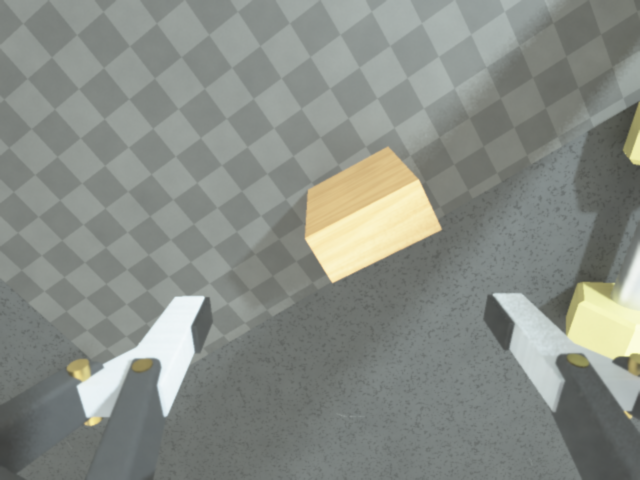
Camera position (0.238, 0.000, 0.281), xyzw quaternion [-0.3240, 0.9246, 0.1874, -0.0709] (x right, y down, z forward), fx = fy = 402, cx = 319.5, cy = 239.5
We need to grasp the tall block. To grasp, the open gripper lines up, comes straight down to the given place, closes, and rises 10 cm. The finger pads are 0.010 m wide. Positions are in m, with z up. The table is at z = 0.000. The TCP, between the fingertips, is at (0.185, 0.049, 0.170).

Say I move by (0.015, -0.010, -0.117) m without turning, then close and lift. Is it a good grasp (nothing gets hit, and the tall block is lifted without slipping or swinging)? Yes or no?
No

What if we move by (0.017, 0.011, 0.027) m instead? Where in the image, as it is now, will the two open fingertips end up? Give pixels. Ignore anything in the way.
(108, 360) and (447, 356)

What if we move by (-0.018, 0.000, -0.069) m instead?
(275, 250) and (454, 249)

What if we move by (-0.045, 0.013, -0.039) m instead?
(302, 333) and (498, 331)

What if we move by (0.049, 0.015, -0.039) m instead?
(109, 216) and (335, 214)

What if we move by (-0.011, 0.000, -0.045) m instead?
(257, 265) and (461, 263)

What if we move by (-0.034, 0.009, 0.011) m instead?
(276, 401) and (547, 398)

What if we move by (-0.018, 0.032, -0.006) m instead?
(210, 381) and (447, 379)
